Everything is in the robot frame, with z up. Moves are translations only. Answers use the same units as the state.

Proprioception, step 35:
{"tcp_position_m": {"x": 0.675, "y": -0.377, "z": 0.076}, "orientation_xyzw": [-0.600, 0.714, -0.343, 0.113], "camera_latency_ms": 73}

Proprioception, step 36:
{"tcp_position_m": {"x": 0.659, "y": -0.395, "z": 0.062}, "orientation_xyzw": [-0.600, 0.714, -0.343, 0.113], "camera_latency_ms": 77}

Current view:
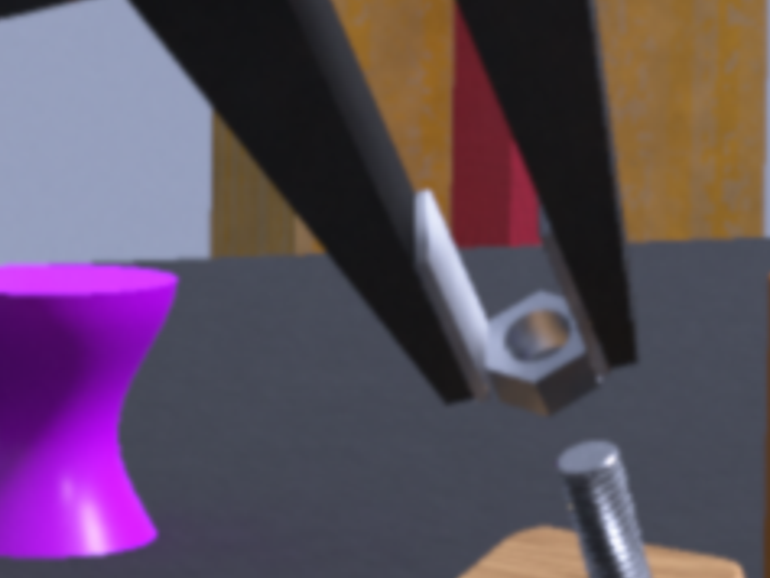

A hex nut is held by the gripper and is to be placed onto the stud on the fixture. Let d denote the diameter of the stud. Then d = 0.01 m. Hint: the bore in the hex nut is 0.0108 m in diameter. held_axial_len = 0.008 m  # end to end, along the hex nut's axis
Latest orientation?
[-0.600, 0.714, -0.343, 0.113]

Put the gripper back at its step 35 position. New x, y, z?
{"x": 0.675, "y": -0.377, "z": 0.076}
